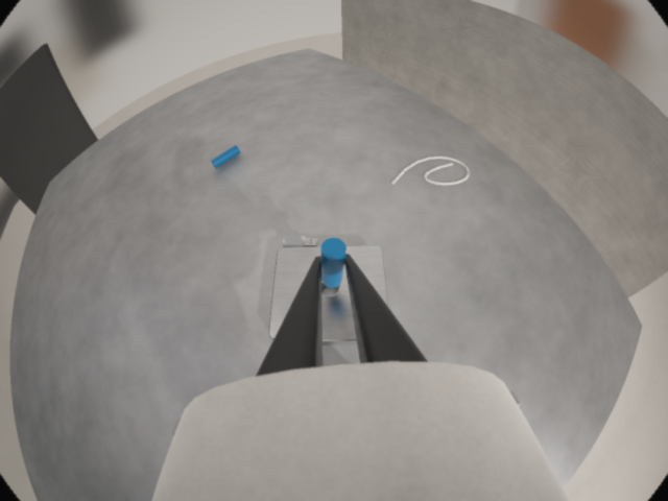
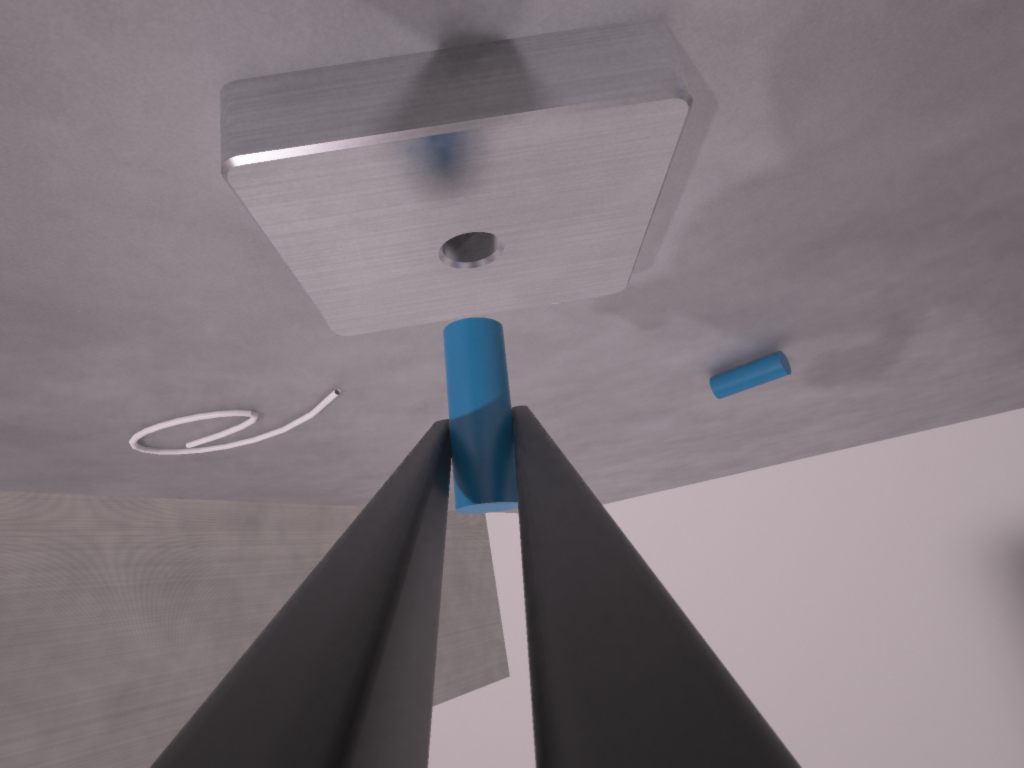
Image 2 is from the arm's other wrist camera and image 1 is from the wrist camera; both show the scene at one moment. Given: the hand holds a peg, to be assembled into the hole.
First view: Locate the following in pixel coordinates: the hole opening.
(329, 287)
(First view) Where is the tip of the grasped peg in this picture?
(332, 278)
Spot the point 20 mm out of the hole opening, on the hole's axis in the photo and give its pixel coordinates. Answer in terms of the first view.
(328, 276)
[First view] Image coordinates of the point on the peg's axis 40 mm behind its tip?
(333, 250)
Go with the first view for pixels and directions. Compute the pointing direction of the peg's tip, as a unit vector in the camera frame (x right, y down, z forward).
[-0.03, 0.50, 0.86]
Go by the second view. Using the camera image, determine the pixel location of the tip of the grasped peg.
(472, 330)
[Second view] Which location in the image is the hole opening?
(471, 251)
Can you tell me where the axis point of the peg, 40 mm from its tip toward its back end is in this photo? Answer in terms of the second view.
(487, 495)
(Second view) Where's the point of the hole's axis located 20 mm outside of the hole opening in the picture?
(483, 320)
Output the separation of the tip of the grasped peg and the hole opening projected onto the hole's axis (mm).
23.8 mm
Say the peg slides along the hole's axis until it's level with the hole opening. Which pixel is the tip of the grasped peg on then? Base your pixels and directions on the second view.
(459, 246)
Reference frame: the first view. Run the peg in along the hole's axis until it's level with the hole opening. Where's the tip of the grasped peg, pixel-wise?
(333, 290)
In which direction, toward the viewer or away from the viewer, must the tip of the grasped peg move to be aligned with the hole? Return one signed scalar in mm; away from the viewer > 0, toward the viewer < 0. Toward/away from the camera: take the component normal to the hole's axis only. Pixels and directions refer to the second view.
+3.0
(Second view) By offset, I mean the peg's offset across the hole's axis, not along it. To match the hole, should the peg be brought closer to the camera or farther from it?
Farther
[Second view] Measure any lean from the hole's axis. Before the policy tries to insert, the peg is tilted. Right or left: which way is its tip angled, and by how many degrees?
Right, 4 degrees
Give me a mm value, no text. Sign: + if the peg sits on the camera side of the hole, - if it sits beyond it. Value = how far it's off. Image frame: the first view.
3.3
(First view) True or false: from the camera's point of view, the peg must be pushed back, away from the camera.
True
